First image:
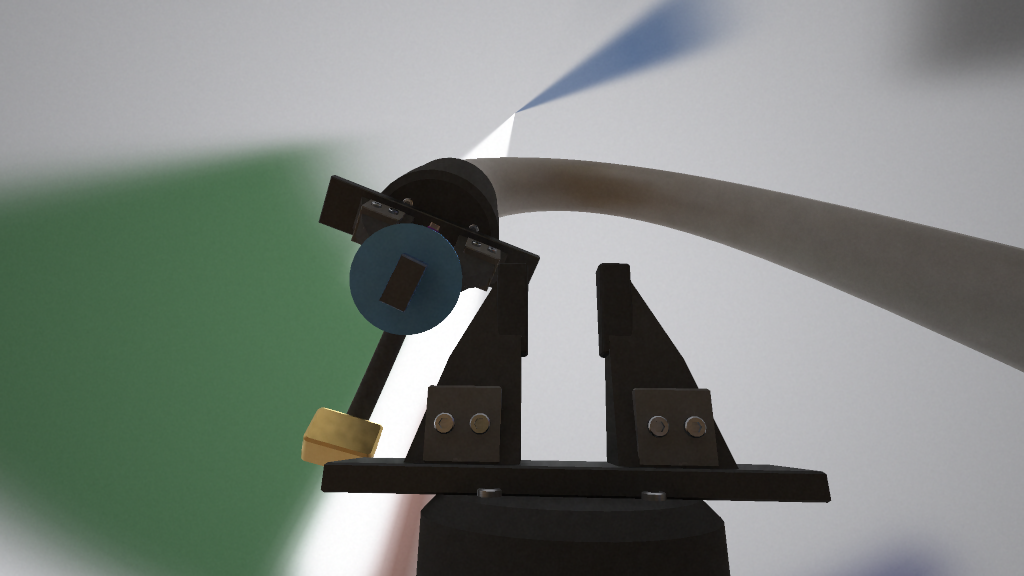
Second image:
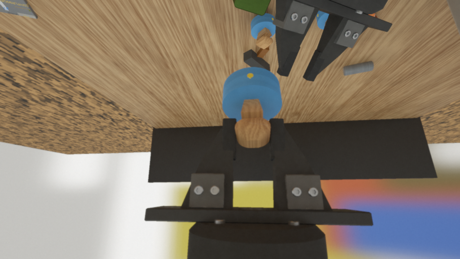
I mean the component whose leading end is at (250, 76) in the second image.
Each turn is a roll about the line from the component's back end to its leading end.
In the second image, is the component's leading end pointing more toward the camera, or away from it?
away

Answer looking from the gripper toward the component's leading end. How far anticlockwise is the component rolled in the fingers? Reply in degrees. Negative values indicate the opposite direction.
5

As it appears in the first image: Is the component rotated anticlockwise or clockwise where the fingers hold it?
clockwise

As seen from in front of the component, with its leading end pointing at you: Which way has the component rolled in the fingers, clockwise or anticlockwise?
clockwise

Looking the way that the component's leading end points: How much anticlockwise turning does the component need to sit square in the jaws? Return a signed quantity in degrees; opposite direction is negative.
-5

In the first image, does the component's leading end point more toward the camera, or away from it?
toward
